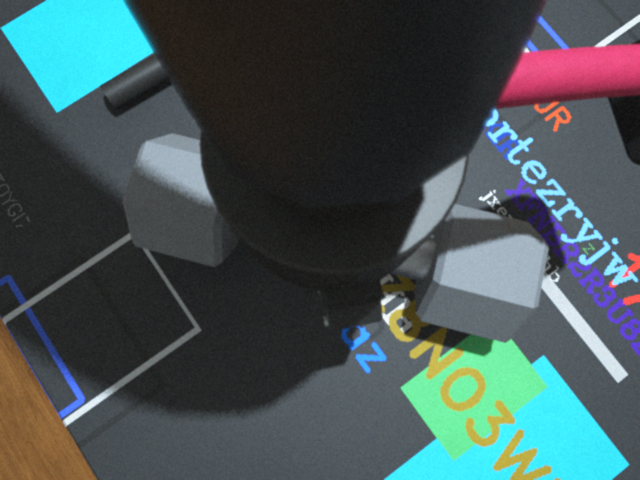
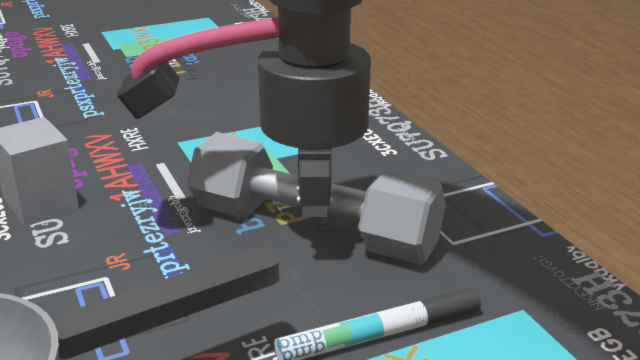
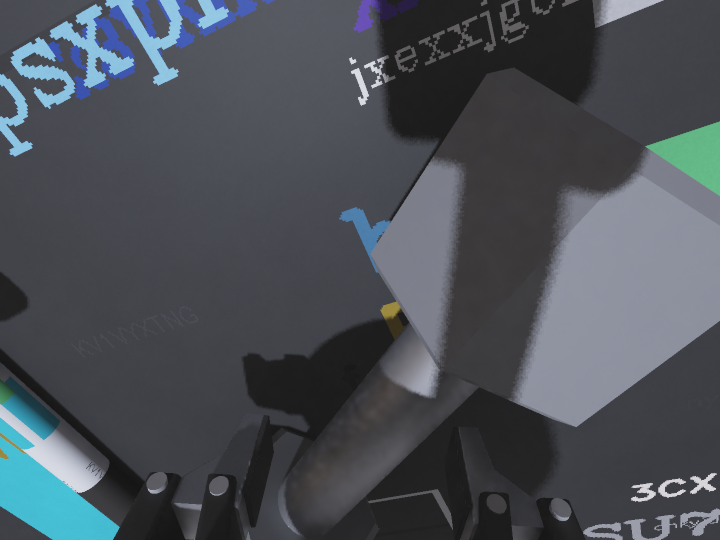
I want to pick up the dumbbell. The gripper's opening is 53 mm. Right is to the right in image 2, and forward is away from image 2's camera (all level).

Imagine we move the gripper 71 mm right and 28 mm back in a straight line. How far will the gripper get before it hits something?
About 27 mm
